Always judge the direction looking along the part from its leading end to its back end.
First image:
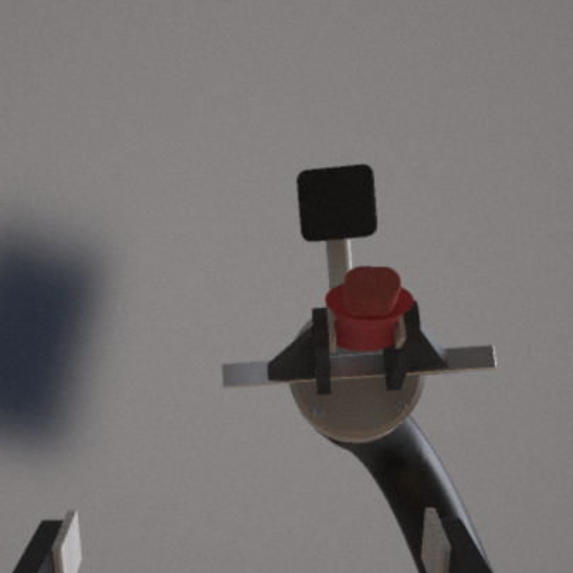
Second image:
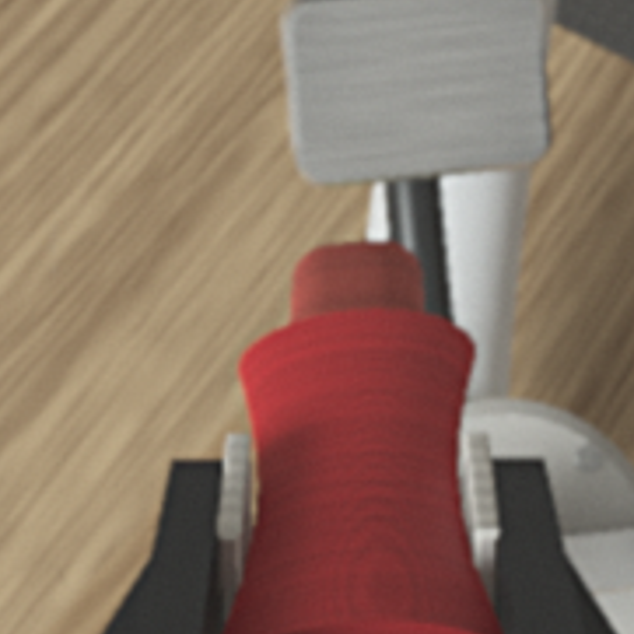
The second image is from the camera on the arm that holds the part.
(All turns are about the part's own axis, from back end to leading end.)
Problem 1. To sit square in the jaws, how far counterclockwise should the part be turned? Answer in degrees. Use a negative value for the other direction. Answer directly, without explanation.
+6
